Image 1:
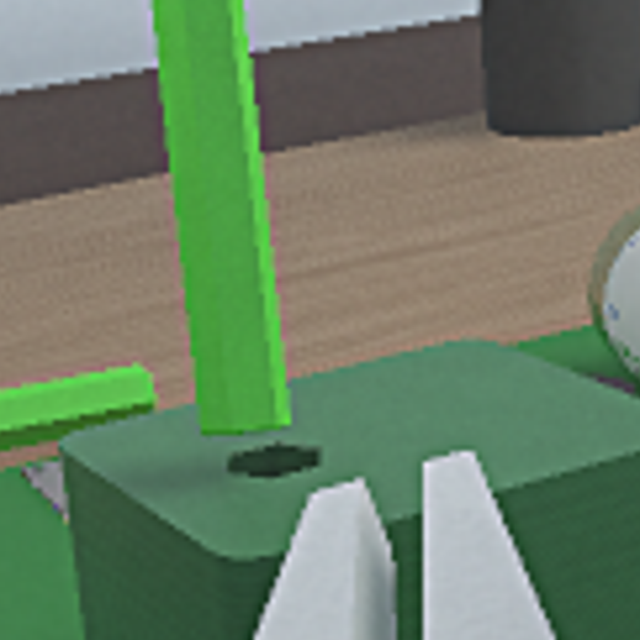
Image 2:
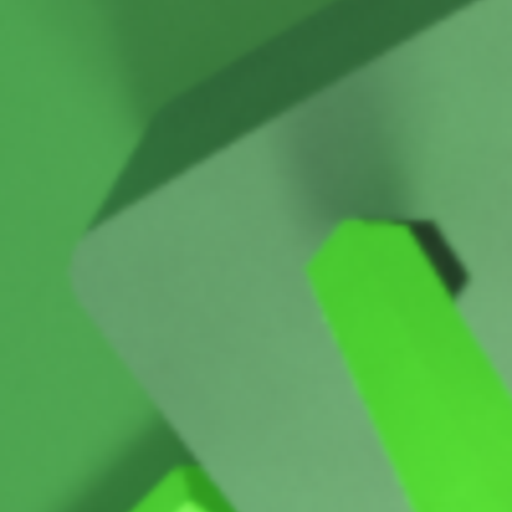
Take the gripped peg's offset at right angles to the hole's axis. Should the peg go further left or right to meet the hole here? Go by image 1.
right
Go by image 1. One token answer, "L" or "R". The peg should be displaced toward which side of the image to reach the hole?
R
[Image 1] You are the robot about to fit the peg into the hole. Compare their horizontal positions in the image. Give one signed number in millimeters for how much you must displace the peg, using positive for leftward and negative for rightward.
-3.4 mm
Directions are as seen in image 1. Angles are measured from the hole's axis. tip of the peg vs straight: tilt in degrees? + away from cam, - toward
-16°
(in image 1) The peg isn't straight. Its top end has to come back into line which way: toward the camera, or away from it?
toward
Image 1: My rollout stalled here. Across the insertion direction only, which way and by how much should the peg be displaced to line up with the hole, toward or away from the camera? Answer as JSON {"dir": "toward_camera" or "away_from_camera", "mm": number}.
{"dir": "away_from_camera", "mm": 2.7}
